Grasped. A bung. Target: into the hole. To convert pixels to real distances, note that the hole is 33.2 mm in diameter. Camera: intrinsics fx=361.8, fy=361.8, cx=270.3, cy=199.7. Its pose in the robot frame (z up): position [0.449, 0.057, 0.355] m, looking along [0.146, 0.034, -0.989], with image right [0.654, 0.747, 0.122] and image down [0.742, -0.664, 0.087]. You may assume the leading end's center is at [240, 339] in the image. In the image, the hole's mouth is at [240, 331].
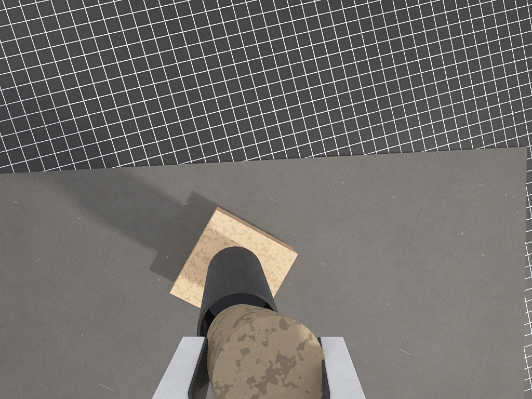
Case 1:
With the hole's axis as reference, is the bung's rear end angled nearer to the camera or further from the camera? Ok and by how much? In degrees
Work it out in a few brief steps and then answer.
Leading end at [240, 339]
30 mm back along its center line: [259, 362]
If it were straight, that would be at [244, 382]
The difference has a component of 16.6 px nearer to the camera
At about 2.92 px/mm, that's 16.6 / 2.92 = 5.7 mm
Its rear end leans asin(5.7 / 30) = 11° that way, so its leading end points further from the camera
Final answer: Nearer, 11 deg
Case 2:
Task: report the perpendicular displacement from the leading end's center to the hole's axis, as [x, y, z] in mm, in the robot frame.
[-0.8, 0.5, 0.0]
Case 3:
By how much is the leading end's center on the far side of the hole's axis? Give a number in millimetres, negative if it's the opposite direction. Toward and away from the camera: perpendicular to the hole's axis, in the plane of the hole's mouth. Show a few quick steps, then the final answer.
Leading end at [240, 339], hole at [240, 331]
Gap along the axis ≈ 5.2 mm
Pushed straight in, it lands at [240, 333]
Its miss has a component of 2.2 px further from the camera
Scale that way ≈ 2.29 px/mm
Offset = 2.2 / 2.29 = 1.0 mm
Final answer: 1.0
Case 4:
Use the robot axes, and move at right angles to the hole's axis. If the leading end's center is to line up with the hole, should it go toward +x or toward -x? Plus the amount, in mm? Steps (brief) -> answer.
Move to the right ≈ 0.0 mm, along [0.60, 0.80, 0.00]
Move further from the camera ≈ -1.0 mm, along [0.80, -0.60, 0.00]
x: 0.0 × 0.6 + -1.0 × 0.8 = -0.8 mm
Final answer: -x, 0.8 mm
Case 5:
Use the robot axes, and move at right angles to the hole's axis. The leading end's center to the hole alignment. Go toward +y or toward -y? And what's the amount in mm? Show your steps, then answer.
Move to the right ≈ 0.0 mm, along [0.60, 0.80, 0.00]
Move further from the camera ≈ -1.0 mm, along [0.80, -0.60, 0.00]
y: 0.0 × 0.8 + -1.0 × -0.6 = 0.6 mm
Final answer: +y, 0.6 mm
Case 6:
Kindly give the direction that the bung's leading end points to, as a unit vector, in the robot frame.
[0.04, -0.26, -0.97]
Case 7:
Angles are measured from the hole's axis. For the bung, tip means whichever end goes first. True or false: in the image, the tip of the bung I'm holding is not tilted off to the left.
False
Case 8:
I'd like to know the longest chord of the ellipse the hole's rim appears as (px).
80 px
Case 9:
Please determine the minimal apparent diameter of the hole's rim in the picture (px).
75 px
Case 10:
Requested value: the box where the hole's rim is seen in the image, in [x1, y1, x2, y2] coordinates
[200, 293, 278, 369]
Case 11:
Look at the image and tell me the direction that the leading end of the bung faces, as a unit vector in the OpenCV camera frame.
[-0.28, 0.12, 0.95]
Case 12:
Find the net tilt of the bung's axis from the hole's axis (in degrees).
15 deg
